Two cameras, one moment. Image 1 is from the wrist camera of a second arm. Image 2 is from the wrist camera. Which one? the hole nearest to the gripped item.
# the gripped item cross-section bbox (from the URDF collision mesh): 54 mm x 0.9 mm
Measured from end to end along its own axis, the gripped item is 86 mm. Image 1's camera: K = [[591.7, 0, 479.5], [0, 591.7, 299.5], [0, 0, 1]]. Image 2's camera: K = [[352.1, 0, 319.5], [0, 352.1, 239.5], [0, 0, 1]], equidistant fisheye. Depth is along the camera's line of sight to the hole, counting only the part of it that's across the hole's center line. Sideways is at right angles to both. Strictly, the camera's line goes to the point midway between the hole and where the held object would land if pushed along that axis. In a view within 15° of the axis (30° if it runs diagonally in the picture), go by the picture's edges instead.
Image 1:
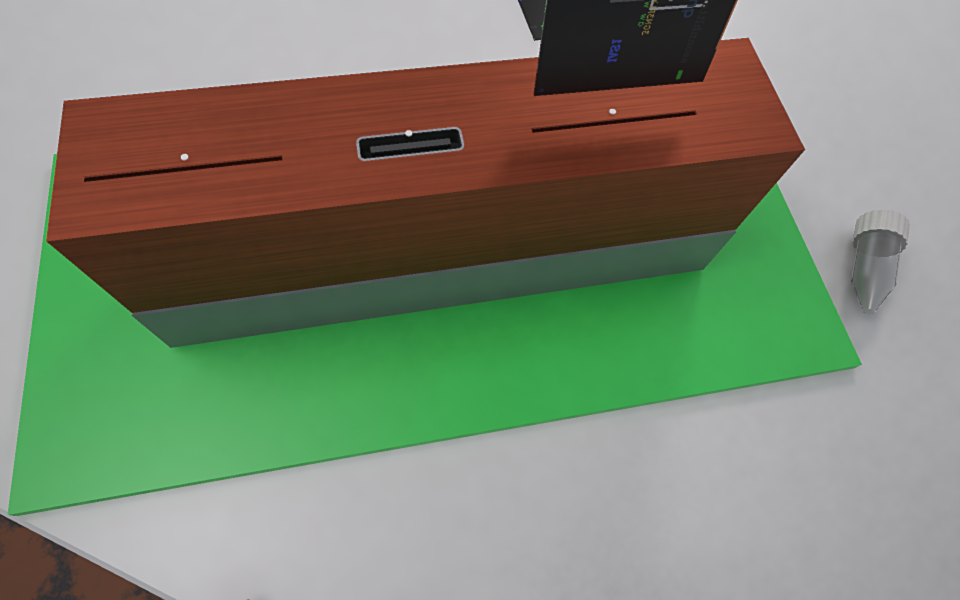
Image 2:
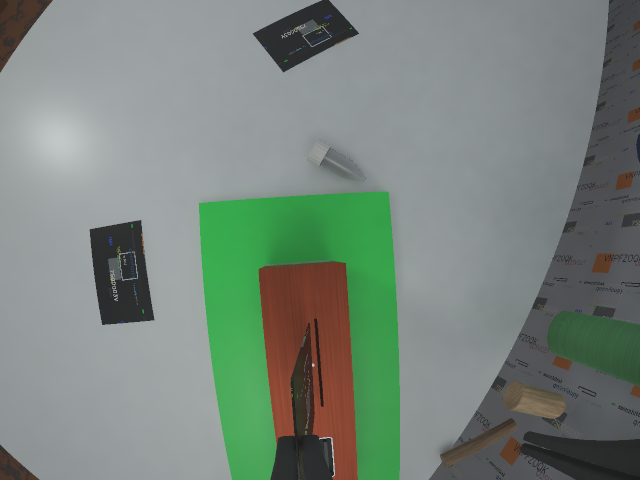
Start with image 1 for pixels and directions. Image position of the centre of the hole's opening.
[615, 121]

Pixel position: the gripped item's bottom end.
[619, 88]

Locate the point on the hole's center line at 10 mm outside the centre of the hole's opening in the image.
[624, 98]

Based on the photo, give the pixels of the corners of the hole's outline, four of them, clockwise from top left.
[534, 128], [692, 111], [694, 114], [535, 131]

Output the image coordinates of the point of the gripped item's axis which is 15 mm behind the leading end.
[631, 45]

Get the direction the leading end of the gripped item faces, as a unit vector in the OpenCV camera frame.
[-0.03, 0.52, 0.86]

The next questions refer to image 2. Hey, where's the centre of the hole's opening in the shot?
[319, 364]

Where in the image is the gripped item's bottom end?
[311, 370]

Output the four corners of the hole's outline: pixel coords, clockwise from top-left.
[314, 320], [317, 320], [323, 405], [321, 405]

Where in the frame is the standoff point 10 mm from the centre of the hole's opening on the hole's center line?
[320, 369]

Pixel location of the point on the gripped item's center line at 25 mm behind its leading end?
[308, 386]

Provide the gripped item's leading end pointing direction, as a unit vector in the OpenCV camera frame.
[0.03, 0.03, 1.00]

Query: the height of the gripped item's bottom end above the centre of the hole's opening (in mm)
9.1 mm

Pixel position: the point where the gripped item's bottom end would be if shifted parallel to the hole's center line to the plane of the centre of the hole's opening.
[310, 365]

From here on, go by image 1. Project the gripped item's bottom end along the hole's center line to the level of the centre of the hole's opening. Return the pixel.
[611, 109]

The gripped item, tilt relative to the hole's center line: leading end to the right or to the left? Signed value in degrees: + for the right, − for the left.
4

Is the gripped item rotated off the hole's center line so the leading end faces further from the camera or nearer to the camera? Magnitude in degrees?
nearer, 6 deg

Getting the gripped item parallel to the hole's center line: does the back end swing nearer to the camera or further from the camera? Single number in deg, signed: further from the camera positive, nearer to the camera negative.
-6

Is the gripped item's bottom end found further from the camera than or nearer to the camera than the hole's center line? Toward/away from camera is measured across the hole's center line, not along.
further

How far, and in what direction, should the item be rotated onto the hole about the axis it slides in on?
2 degrees counterclockwise

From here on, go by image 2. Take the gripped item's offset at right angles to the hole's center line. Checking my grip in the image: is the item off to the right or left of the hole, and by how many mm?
Left, 4.9 mm
